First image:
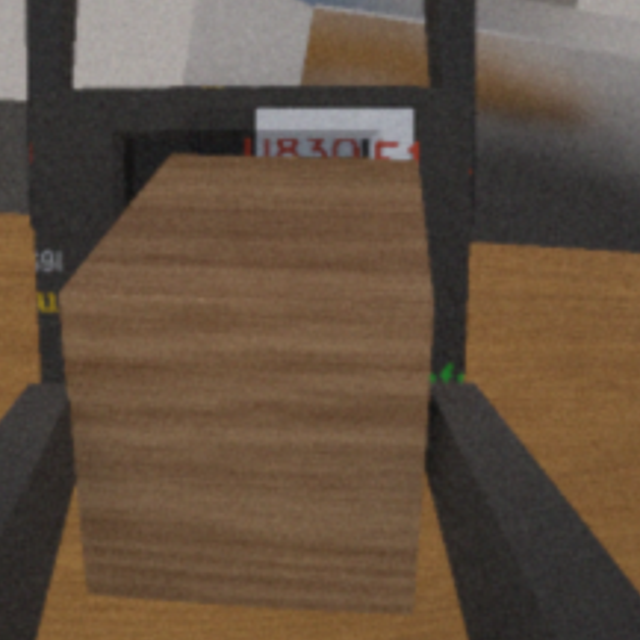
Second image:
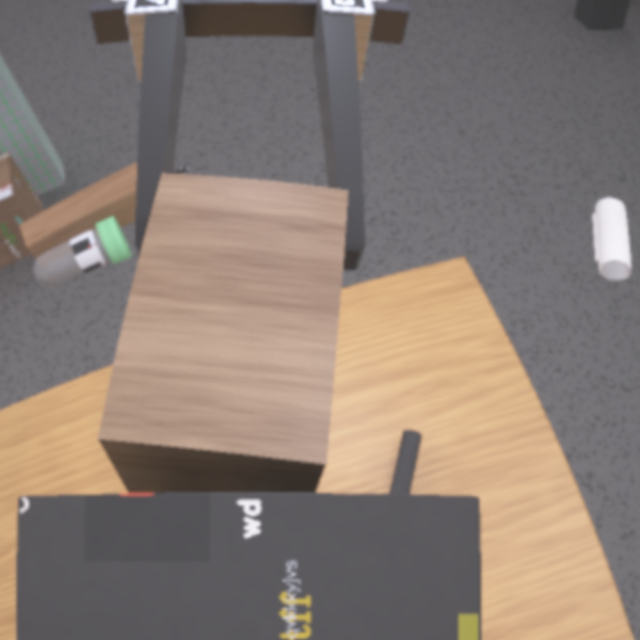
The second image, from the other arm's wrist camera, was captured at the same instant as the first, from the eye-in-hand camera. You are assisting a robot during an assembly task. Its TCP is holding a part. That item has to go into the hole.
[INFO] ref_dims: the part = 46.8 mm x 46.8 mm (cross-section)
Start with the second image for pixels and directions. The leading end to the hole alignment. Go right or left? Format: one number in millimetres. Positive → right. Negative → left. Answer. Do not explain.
8.8

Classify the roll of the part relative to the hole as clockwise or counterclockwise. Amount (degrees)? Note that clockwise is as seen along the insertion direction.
0°

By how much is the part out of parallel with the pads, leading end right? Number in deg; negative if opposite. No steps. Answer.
-7

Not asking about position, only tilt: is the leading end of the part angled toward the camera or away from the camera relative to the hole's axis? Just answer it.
toward

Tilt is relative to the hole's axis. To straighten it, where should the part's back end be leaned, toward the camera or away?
It should be leaned toward the camera.

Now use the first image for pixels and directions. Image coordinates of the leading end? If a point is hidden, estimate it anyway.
[293, 274]

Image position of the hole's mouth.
[247, 262]

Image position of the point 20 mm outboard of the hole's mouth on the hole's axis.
[247, 282]

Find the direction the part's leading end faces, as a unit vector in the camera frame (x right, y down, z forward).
[0.13, -0.31, 0.94]

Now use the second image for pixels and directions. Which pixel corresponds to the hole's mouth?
[252, 514]

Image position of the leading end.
[215, 485]

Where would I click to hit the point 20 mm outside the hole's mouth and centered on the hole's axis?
[252, 430]

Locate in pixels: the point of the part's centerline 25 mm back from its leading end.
[228, 390]

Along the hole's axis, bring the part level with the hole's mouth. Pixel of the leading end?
[214, 514]

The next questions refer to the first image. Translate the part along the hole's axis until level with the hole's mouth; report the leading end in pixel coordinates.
[291, 267]
